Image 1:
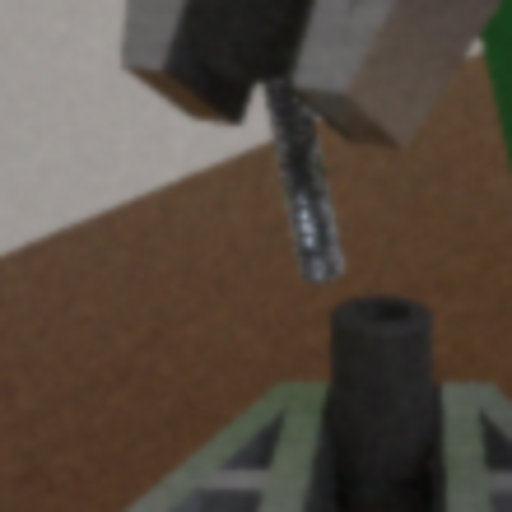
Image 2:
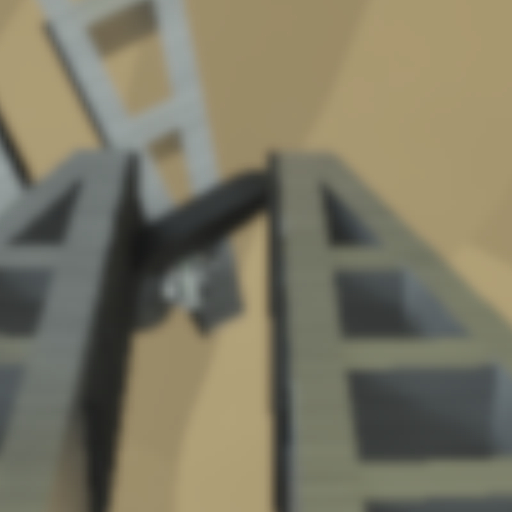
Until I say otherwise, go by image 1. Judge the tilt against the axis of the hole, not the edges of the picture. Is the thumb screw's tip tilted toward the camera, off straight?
No.
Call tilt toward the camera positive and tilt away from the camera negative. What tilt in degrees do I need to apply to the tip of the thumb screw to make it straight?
+6.2°
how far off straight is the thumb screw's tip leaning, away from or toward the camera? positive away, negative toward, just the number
+6.2°
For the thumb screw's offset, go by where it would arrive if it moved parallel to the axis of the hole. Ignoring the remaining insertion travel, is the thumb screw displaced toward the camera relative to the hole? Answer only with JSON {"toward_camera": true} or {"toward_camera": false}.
{"toward_camera": false}
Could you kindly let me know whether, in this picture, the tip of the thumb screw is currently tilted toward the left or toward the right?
The tip is tilted toward the right.
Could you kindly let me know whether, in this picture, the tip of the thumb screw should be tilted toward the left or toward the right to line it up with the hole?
The tip should be tilted toward the left.
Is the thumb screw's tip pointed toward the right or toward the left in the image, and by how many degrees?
Toward the right, 9.0°
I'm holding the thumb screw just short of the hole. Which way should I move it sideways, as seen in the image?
Right.
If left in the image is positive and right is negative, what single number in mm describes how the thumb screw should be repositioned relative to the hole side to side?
-5.0 mm
